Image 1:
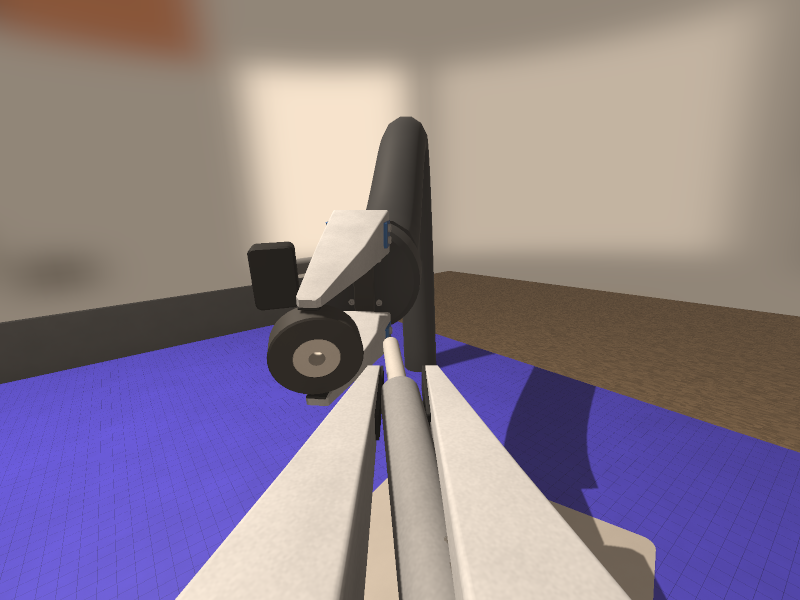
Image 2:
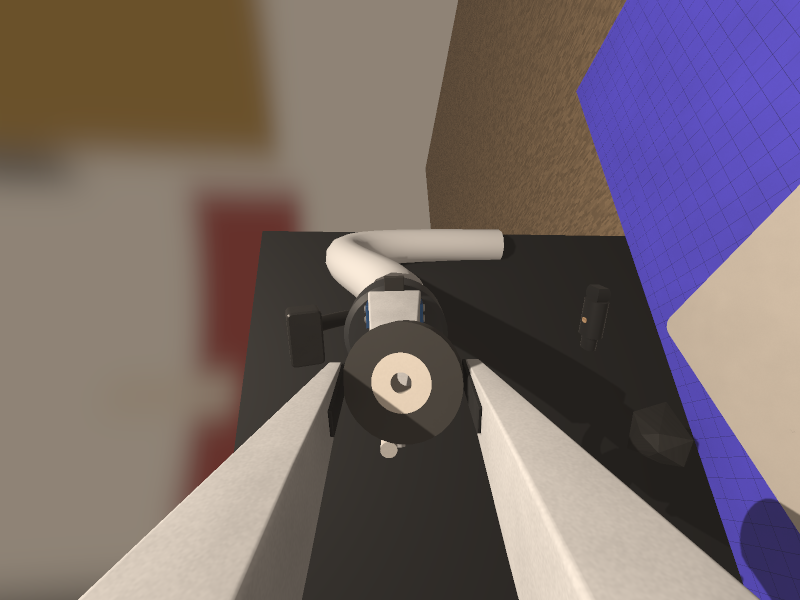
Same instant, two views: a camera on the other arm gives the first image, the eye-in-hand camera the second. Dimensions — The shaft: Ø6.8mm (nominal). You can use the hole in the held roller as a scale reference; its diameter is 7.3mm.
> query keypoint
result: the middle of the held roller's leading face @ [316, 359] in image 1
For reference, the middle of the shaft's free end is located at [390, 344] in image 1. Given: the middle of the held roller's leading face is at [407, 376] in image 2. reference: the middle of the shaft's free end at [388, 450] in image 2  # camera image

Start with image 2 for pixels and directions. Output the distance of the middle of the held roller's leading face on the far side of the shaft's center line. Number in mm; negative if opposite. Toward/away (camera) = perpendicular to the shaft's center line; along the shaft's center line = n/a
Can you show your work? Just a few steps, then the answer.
Image 2: leading end at [407, 376], shaft at [388, 450]
Image 1: leading end at [316, 359], shaft at [390, 344]
Let g be the gap along the axis, d the offset away from image 2's camera, and s the offset to the right in image 2
s ≈ 6.4 mm
In image 2 it looks -26.0 mm out along the axis: 0.49 g + 0.87 d - 0.04 s = -26.0
In image 1 it looks -33.1 mm across the axis (right is positive): 0.99 d - 0.11 s = -33.1
Solving: g = 5.6 mm, d = -32.7 mm
Final answer: -32.7

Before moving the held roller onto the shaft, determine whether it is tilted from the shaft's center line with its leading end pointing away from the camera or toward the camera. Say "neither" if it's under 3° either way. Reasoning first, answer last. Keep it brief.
Leading end at [407, 376]
10 mm back along its center line: [402, 381]
If it were straight, that would be at [407, 385]
The difference has a component of 3.6 px toward the camera
At about 2.78 px/mm, that's 3.6 / 2.78 = 1.3 mm
Its rear end leans asin(1.3 / 10) = 7° that way, so its leading end points away from the camera
Final answer: away
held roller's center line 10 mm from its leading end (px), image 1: [315, 346]
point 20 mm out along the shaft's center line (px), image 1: [387, 326]
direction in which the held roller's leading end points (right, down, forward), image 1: [0.24, 0.48, -0.85]
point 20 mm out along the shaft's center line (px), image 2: [386, 480]
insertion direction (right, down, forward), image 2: [0.00, -0.14, 0.99]
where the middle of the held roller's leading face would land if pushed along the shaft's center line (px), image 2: [406, 371]
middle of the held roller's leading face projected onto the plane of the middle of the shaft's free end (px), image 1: [315, 364]

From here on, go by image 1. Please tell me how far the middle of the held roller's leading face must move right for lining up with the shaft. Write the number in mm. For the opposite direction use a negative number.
31.6
